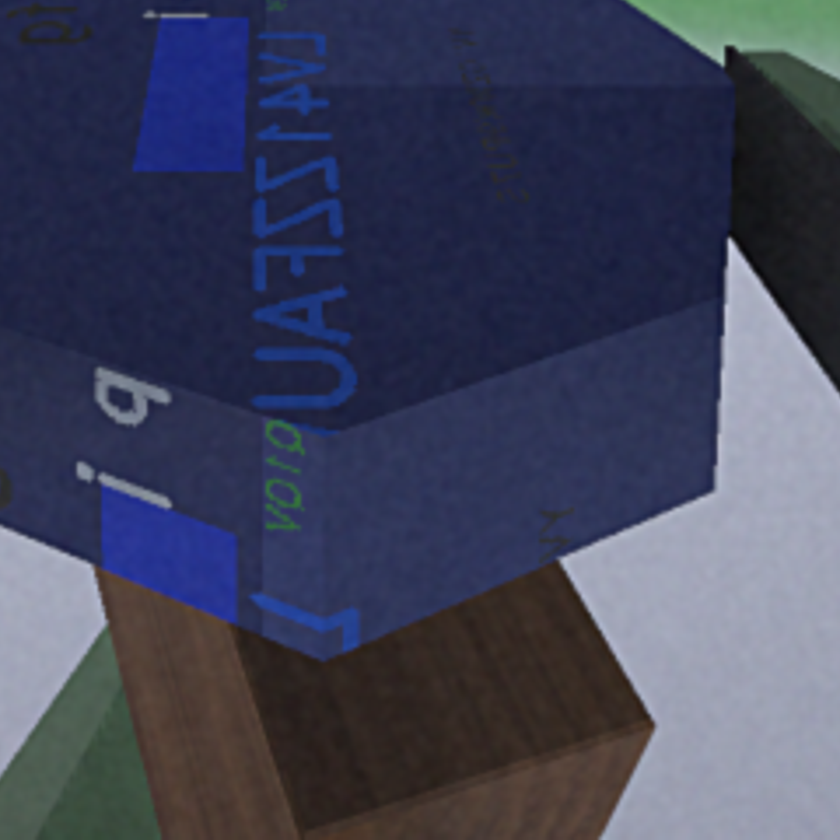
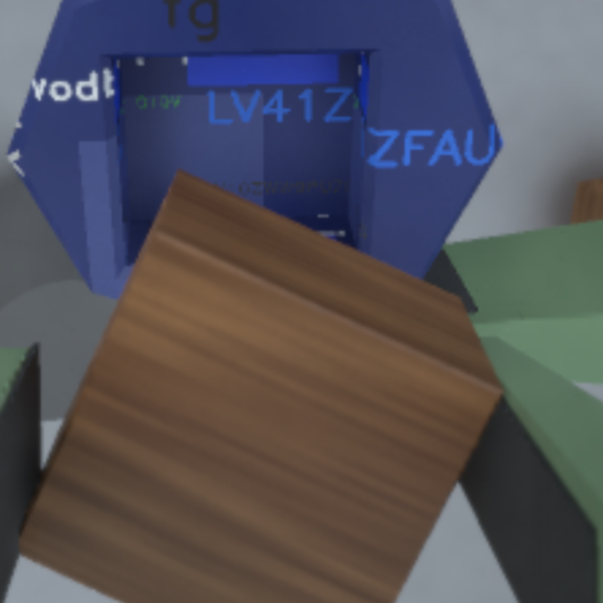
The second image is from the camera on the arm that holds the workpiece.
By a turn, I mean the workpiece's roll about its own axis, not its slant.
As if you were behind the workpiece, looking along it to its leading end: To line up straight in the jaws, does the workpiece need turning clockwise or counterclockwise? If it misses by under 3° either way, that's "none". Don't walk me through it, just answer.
counterclockwise
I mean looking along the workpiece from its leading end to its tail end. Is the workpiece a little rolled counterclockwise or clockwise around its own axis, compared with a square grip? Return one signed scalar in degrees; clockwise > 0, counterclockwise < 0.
-25
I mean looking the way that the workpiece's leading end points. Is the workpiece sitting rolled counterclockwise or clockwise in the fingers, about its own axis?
clockwise
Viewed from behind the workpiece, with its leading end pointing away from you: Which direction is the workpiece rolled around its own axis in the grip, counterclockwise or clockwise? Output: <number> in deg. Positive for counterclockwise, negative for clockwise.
-25
